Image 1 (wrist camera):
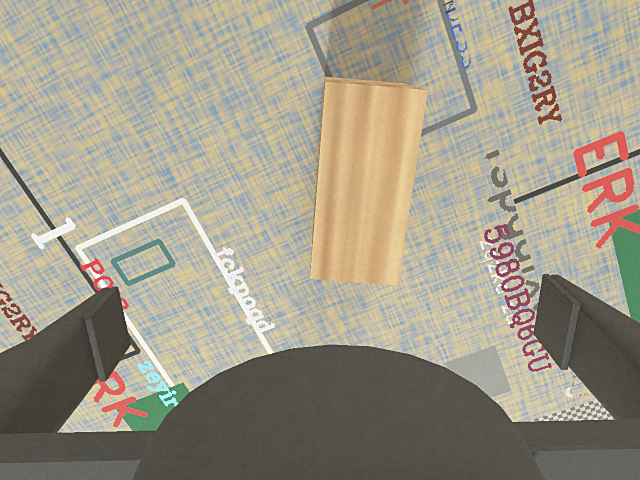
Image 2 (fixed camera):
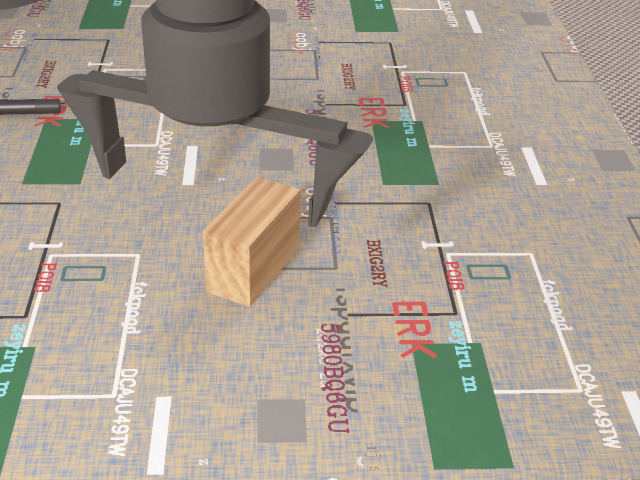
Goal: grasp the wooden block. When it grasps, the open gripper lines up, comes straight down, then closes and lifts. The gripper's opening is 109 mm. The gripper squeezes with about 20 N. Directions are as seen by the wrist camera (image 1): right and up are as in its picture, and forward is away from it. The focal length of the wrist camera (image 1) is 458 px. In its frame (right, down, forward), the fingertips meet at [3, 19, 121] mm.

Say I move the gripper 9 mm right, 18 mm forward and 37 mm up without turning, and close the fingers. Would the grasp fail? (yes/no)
no

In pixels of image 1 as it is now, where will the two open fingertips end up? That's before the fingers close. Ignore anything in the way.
[180, 186] and [539, 174]

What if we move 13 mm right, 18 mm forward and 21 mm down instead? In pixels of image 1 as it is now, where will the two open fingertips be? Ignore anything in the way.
[193, 376] and [553, 366]

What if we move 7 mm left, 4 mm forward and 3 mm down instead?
[104, 325] and [502, 314]

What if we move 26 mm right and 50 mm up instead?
[222, 128] and [635, 114]

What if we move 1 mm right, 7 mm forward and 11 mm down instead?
[138, 352] and [527, 341]

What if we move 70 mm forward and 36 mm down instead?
[196, 373] and [457, 366]

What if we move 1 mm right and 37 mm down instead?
[128, 456] and [540, 447]
